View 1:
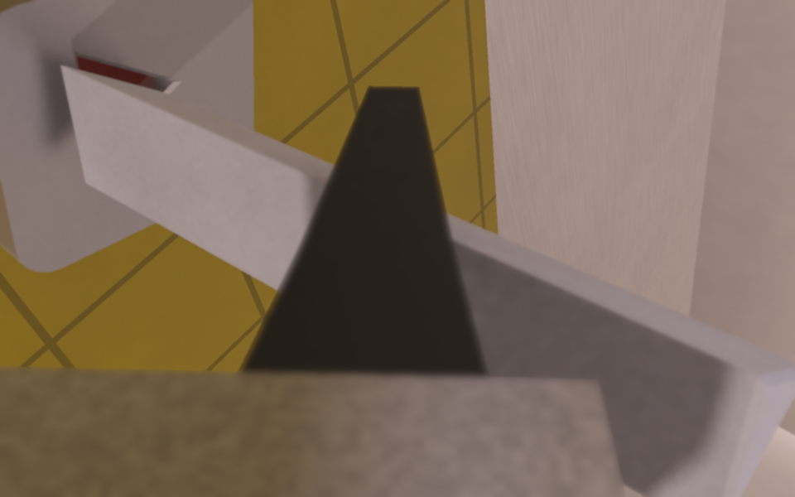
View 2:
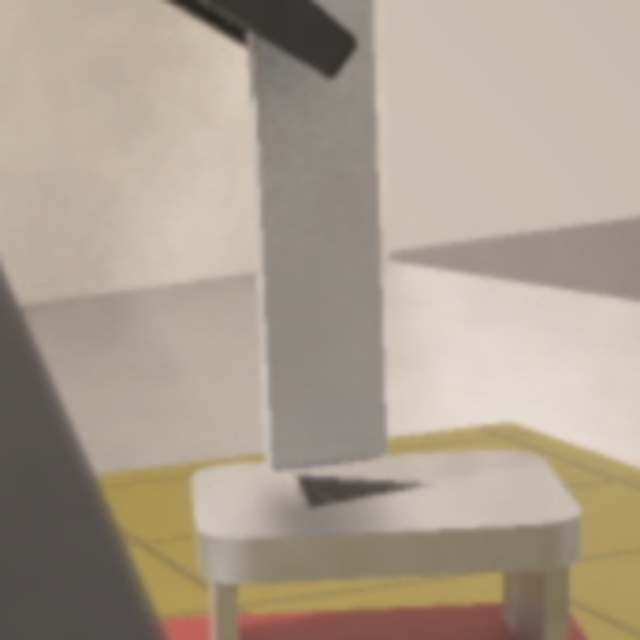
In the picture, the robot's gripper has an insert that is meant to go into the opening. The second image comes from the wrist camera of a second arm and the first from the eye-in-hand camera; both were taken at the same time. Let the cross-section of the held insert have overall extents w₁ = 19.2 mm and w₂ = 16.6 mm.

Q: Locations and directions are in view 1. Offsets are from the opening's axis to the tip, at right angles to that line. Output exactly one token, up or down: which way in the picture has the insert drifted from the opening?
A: down
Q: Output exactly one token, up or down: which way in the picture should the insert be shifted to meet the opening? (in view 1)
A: up
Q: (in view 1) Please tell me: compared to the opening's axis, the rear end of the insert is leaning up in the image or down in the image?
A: Up
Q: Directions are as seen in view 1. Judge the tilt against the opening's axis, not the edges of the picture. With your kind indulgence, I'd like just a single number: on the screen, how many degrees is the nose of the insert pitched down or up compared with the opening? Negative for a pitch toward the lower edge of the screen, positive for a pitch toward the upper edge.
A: -4°
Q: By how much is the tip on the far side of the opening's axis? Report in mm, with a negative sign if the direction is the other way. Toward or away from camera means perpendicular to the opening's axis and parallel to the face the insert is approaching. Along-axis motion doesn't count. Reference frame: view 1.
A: -5
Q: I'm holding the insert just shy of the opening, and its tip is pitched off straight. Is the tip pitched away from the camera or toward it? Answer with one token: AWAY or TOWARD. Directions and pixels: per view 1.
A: AWAY
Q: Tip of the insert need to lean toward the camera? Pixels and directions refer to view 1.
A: Yes
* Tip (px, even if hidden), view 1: (102, 113)
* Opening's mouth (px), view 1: (118, 104)
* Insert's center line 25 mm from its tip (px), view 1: (207, 162)
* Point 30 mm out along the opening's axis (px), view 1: (245, 181)
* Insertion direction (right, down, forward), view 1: [-0.76, -0.45, 0.47]
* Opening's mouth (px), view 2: (345, 488)
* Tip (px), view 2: (307, 463)
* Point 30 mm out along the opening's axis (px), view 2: (342, 274)
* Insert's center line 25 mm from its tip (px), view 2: (300, 284)
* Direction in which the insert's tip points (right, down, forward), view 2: [0.08, 0.98, 0.20]
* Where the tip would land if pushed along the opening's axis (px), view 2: (308, 487)
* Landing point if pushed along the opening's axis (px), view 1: (89, 104)
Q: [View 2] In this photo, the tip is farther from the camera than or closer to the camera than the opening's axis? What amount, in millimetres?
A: 1 mm farther
